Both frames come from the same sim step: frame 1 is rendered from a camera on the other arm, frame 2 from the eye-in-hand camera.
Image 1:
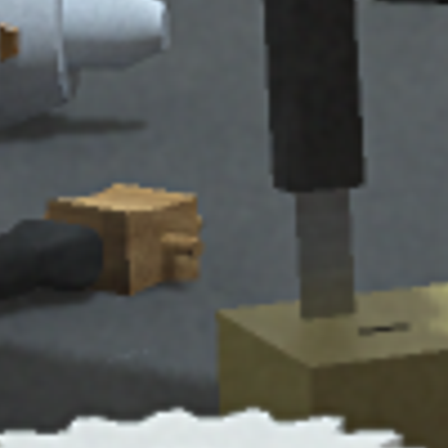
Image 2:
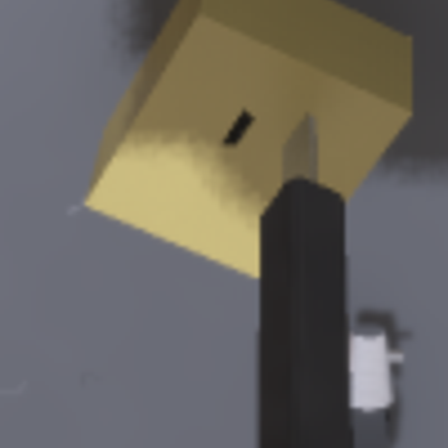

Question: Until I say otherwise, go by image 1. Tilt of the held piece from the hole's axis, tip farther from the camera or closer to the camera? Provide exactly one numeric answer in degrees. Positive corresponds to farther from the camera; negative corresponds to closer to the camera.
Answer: -3
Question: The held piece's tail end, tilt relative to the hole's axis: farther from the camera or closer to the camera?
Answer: farther
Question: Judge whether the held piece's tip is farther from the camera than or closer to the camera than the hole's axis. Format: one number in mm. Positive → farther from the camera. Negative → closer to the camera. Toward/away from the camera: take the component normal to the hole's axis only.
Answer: 3.7
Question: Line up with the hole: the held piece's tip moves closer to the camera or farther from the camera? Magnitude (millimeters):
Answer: closer, 3.7 mm
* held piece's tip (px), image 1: [326, 316]
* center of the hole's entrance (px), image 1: [384, 329]
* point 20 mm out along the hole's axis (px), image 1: [379, 106]
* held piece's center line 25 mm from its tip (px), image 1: [311, 37]
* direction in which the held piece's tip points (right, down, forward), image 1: [0.02, 0.99, 0.15]
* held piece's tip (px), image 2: [301, 130]
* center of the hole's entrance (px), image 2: [238, 129]
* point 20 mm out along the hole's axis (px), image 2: [220, 266]
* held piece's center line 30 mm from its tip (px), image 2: [303, 358]
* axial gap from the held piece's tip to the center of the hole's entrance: 0.4 mm
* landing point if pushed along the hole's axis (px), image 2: [301, 127]
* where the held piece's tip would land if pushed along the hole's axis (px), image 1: [326, 321]
